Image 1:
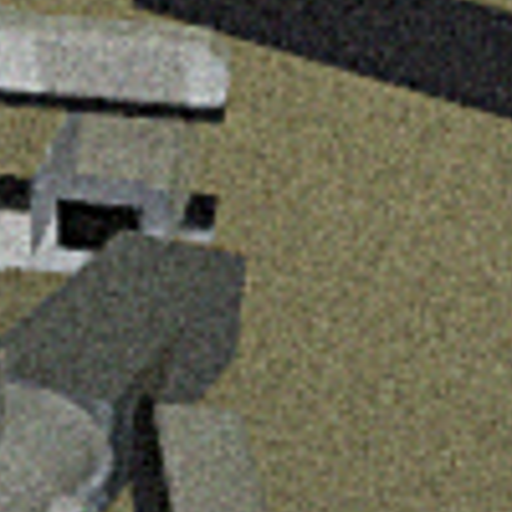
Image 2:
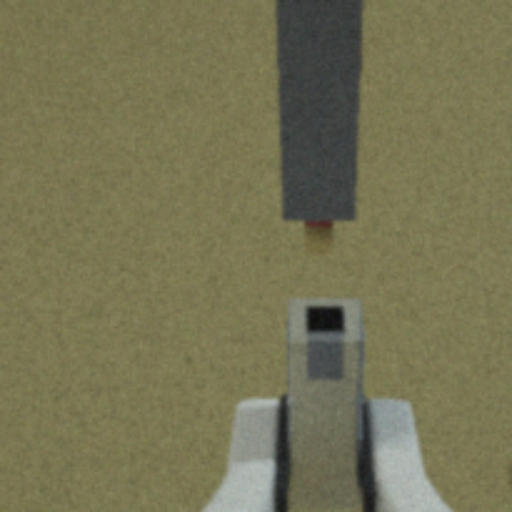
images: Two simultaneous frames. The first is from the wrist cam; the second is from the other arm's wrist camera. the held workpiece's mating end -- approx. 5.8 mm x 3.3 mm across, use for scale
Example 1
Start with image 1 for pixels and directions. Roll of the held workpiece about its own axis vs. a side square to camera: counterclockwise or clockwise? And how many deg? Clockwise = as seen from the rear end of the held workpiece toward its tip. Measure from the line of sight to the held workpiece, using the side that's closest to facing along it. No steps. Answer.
Counterclockwise, 34.8 deg
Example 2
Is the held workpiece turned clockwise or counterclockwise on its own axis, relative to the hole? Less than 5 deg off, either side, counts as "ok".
ok
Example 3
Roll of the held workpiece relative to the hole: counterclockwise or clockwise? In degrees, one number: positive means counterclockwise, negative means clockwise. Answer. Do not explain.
0.0
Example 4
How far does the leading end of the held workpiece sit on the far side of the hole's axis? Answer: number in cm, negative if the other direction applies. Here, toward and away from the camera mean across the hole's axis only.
-0.29
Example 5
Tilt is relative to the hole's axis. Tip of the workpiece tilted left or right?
Right
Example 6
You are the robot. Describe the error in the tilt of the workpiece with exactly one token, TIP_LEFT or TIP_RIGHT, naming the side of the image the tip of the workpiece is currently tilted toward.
TIP_RIGHT
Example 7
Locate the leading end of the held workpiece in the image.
[208, 262]
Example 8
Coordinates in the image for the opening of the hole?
[98, 228]
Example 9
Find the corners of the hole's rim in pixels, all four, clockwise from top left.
[59, 200], [140, 209], [137, 256], [56, 246]
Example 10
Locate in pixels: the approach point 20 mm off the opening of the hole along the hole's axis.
[52, 335]
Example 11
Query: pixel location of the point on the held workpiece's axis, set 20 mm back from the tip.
[107, 366]
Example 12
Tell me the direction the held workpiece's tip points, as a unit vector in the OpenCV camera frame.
[0.46, -0.40, 0.79]
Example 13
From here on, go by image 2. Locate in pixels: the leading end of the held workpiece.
[318, 241]
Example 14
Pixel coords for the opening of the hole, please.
[325, 319]
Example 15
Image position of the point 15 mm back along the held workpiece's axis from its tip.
[318, 129]
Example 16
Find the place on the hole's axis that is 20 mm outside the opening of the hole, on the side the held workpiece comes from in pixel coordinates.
[326, 147]
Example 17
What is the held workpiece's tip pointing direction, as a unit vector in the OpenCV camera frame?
[0.01, 0.72, 0.69]
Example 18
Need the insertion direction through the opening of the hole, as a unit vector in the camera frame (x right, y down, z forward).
[0.00, 0.87, 0.49]
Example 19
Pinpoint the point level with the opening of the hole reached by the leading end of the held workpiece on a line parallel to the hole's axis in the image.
[318, 284]
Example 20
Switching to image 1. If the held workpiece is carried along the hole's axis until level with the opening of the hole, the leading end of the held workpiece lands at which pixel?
[216, 233]
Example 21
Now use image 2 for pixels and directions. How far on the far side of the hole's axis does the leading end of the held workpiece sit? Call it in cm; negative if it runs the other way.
0.96
